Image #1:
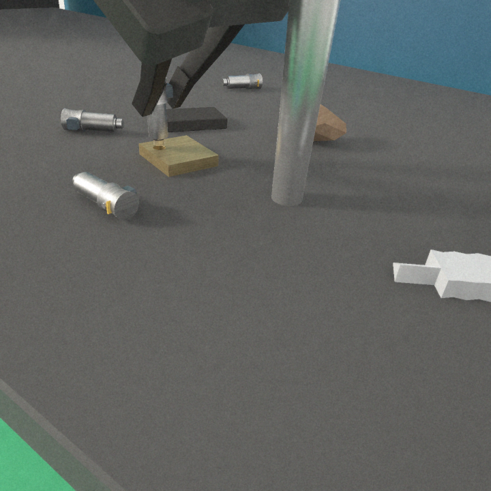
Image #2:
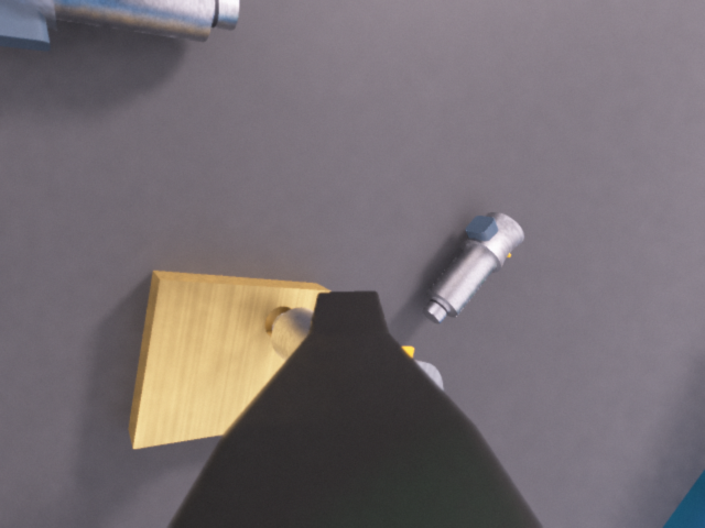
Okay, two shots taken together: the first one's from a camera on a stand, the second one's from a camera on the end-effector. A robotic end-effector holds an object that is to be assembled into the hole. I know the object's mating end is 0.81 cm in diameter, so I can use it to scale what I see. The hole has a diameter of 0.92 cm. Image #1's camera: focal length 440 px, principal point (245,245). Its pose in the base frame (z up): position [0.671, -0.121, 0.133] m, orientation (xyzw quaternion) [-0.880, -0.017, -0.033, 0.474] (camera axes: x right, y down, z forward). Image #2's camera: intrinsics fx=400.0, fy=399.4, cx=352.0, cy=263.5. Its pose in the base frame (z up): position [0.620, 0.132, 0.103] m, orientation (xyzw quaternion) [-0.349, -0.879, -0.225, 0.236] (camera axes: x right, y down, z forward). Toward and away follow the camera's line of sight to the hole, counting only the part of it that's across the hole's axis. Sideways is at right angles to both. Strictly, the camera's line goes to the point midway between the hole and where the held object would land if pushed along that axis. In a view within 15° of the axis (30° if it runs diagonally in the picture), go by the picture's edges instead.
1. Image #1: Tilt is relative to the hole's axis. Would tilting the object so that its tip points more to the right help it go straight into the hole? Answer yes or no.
no
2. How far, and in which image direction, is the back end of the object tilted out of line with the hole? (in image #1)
3° to the left
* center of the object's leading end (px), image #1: (159,144)
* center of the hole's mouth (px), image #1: (159,147)
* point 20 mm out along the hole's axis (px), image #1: (158,121)
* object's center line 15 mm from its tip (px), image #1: (157,124)
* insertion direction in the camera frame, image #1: [-0.07, 0.83, 0.55]
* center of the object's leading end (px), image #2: (285,325)
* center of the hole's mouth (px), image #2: (281,322)
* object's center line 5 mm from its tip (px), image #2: (294,331)
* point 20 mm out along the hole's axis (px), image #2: (317,351)
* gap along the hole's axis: 2.7 mm
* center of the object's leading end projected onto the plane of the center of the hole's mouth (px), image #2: (281,322)
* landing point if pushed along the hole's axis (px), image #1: (159,147)
